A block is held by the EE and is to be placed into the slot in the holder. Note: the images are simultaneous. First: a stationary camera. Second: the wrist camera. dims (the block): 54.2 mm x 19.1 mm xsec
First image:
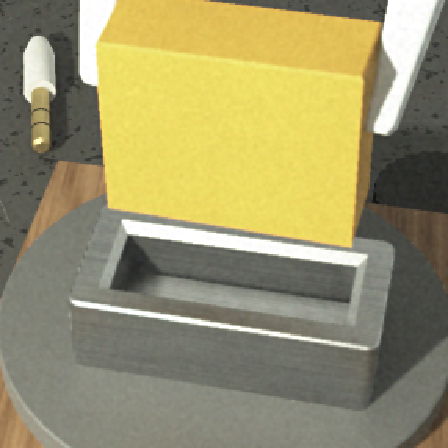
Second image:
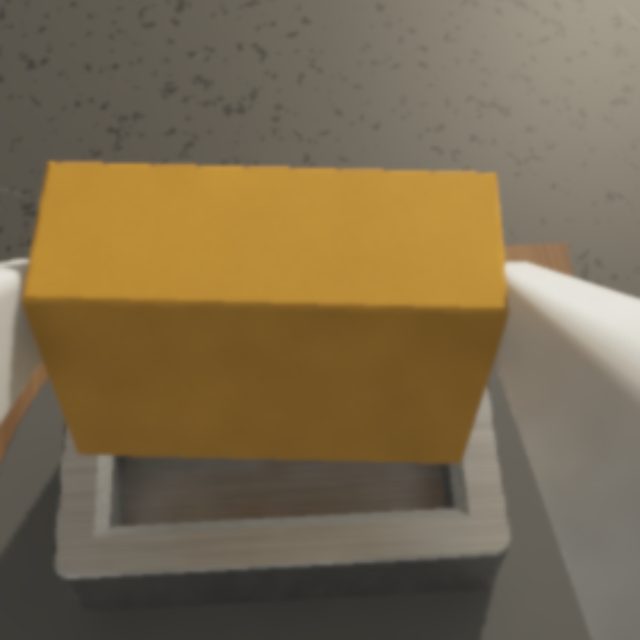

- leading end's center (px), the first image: (238, 199)
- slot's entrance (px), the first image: (233, 271)
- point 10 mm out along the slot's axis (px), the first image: (235, 239)
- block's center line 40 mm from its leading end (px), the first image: (237, 52)
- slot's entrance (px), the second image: (279, 452)
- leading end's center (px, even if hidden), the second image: (272, 397)
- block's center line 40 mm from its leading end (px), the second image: (269, 255)
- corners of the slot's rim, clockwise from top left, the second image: (113, 403), (441, 386), (455, 504), (107, 523)
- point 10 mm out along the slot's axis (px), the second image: (277, 429)
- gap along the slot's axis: 22 mm
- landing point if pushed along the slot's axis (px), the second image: (278, 451)
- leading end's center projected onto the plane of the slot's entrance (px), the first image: (234, 272)
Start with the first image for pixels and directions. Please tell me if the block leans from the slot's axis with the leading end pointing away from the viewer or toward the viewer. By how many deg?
away, 1°
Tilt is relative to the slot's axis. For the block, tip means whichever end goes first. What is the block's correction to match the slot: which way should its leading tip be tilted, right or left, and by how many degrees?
Left, 2 degrees
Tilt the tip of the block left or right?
Left
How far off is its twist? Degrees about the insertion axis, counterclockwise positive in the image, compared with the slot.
-4
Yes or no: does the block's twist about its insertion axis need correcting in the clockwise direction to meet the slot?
No
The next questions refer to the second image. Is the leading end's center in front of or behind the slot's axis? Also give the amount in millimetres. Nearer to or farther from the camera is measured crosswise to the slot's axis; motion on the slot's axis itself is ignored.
0 mm
